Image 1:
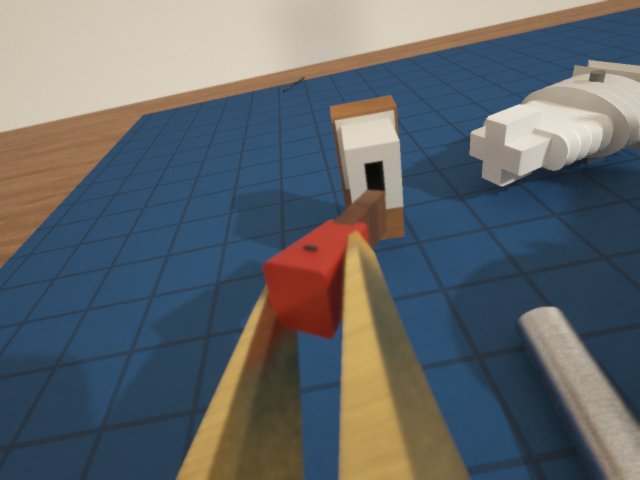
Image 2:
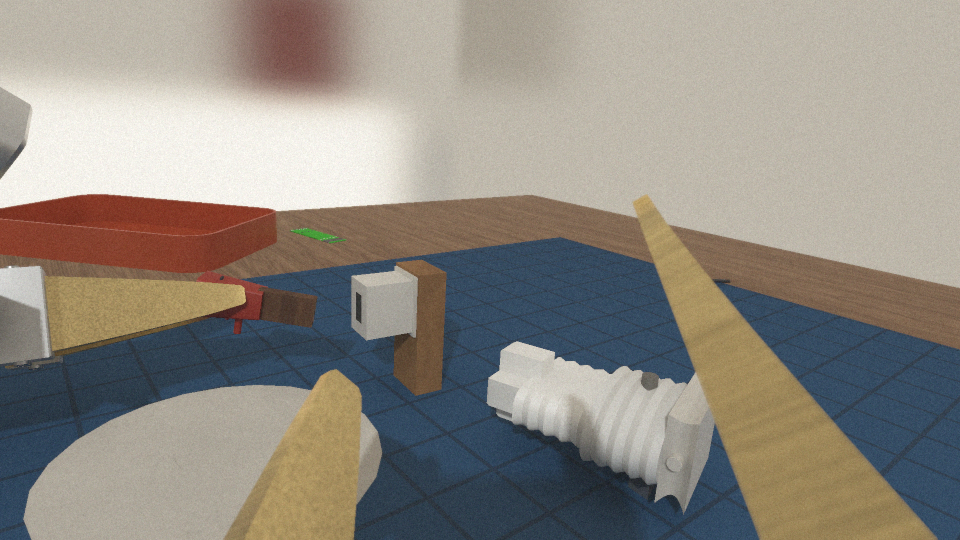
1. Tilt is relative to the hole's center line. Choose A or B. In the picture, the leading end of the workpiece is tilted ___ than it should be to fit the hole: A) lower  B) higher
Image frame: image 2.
A
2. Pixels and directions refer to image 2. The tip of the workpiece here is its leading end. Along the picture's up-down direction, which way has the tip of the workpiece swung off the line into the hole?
Downward
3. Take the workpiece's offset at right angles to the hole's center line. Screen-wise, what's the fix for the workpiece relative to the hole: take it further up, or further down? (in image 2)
Take it further down on the screen.
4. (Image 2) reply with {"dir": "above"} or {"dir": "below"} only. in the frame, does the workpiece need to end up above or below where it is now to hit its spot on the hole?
{"dir": "below"}
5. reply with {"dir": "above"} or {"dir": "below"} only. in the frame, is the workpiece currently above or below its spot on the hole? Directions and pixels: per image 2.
{"dir": "above"}
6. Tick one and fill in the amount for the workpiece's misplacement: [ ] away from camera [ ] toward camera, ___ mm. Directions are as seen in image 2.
Away from camera, 1.5 mm
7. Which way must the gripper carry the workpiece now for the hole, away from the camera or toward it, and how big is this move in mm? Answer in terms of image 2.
Toward the camera, 1.5 mm.
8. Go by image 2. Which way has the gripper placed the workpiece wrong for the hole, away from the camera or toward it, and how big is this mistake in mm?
Away from the camera, 1.5 mm.
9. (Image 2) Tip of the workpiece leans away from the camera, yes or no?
No
